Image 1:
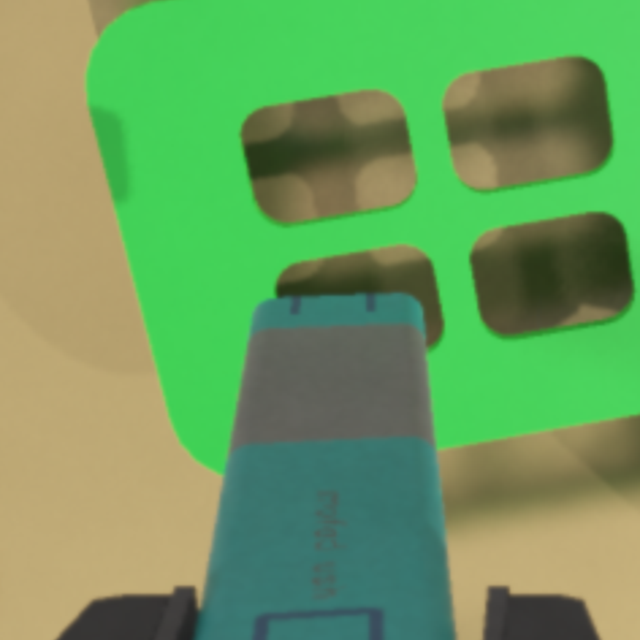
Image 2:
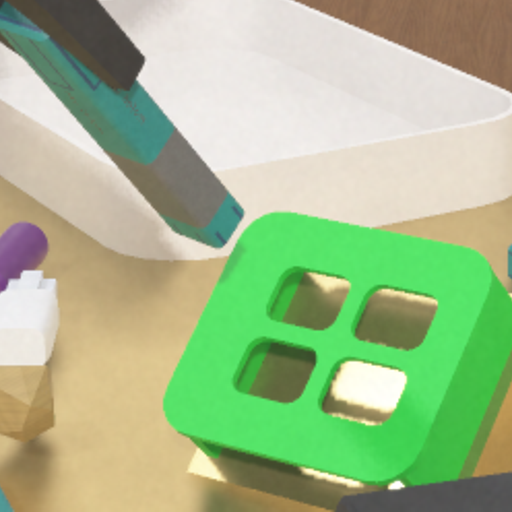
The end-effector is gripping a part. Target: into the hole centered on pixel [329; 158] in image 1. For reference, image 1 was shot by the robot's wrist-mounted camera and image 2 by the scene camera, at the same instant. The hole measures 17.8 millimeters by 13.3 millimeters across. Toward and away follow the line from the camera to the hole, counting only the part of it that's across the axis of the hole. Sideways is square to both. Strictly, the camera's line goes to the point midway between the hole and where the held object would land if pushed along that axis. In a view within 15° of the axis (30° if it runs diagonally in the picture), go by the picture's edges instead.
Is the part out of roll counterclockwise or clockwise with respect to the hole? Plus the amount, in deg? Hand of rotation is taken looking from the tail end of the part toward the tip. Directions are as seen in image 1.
8° clockwise

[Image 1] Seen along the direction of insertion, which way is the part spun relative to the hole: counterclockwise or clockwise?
It's spun clockwise.

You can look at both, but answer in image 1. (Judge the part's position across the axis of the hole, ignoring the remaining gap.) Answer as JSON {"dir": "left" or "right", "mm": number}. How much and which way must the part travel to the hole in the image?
{"dir": "left", "mm": 1.2}

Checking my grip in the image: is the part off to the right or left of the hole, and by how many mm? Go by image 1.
Right, 1.2 mm

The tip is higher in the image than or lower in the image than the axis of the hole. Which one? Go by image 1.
lower

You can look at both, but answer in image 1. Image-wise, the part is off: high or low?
Low
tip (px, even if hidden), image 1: (339, 347)
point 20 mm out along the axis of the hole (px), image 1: (325, 208)
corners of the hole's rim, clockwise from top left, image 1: (232, 111), (400, 83), (422, 204), (259, 232)
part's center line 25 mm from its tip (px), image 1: (336, 462)
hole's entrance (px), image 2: (307, 298)
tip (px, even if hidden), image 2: (210, 222)
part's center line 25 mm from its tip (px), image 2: (154, 156)
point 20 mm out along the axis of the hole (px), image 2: (268, 250)
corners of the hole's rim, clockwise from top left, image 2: (285, 263), (355, 278), (330, 333), (260, 317)
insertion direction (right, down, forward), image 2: [0.41, 0.59, 0.70]
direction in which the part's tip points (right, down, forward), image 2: [0.41, 0.59, 0.70]
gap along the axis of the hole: 4.21 cm
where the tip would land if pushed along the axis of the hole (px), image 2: (296, 324)
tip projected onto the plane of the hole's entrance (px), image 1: (343, 215)
